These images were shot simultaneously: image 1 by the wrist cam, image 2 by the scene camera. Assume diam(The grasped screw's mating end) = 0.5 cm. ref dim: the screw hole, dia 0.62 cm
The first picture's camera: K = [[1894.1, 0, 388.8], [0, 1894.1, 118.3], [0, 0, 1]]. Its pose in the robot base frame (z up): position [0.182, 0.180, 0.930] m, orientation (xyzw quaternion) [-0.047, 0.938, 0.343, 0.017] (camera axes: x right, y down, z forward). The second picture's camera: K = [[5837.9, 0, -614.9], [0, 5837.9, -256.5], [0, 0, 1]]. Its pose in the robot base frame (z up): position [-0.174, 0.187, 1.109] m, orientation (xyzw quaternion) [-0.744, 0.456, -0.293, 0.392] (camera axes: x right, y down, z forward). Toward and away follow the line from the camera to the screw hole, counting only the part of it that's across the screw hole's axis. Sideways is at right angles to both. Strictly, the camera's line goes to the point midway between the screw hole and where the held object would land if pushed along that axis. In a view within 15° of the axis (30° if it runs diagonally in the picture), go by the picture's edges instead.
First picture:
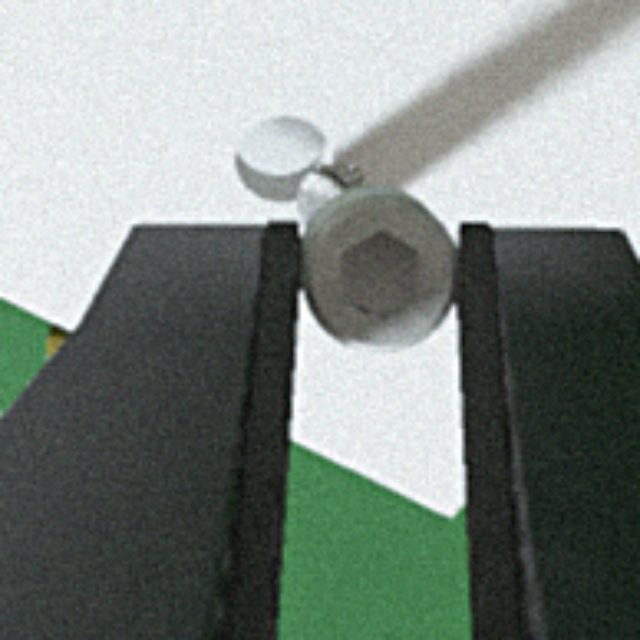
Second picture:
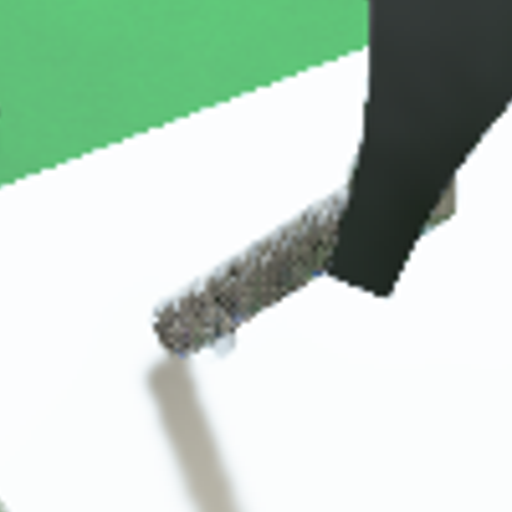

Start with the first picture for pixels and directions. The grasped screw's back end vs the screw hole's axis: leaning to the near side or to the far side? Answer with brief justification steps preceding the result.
Tip at (335,200)
20 mm back along its center line: (365,249)
If it were straight, that would be at (365,378)
The difference has a component of 114.3 px to the near side
At about 16.17 px/mm, that's 114.3 / 16.17 = 7.1 mm
Its back end leans asin(7.1 / 20) = 21° that way, so its tip points to the far side
Final answer: near side
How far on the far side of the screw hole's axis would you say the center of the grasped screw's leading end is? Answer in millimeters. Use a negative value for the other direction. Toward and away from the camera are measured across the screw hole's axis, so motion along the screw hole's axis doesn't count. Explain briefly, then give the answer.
The first picture: tip at (335,200), screw hole at (283,159)
The second picture: tip at (173,329), screw hole at (199,330)
Let g be the gap along the axis, d the offset away from the first picture's camera, and s the offset to the right in the first picture
s ≈ 2.8 mm
In the first picture it looks 2.9 mm out along the axis: 0.46 g + 0.89 d - 0.02 s = 2.9
In the second picture it looks -1.0 mm out along the axis: 0.69 g - 0.15 d - 0.71 s = -1.0
Solving: g = 1.9 mm, d = 2.3 mm
Final answer: 2.3
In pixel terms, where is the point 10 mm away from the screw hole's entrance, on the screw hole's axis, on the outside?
(293,237)
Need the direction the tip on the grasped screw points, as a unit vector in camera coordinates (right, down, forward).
[-0.11, -0.08, 0.99]
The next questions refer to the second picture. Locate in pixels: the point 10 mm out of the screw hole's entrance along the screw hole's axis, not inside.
(244,250)
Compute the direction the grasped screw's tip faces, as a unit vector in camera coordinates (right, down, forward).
[-0.55, 0.47, 0.69]
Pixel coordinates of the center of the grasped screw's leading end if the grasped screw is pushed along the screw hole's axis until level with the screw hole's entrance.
(164,345)
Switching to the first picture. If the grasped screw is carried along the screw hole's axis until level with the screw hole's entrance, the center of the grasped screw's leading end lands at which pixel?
(332,186)
